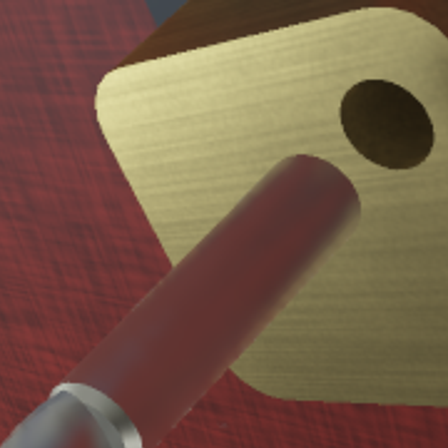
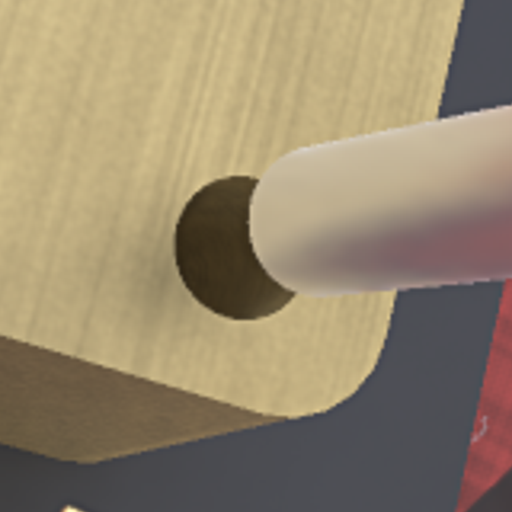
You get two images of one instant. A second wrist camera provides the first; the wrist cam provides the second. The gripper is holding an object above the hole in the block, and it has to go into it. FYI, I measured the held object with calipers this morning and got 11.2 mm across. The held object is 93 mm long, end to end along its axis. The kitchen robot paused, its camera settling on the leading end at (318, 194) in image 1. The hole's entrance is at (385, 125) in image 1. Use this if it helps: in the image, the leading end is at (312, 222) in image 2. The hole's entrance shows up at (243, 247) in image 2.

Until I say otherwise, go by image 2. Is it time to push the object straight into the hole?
No. Tilt the object's tail end 5° toward the top of the picture, pivoting on its leading end. Then slide it straight in.
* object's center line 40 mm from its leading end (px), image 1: (99, 423)
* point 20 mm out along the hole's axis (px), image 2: (358, 206)
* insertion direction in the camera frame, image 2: [-0.58, 0.21, 0.78]
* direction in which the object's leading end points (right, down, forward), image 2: [-0.59, 0.12, 0.80]
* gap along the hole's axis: 12.6 mm
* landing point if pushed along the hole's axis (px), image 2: (241, 247)
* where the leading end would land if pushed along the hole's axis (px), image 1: (386, 126)
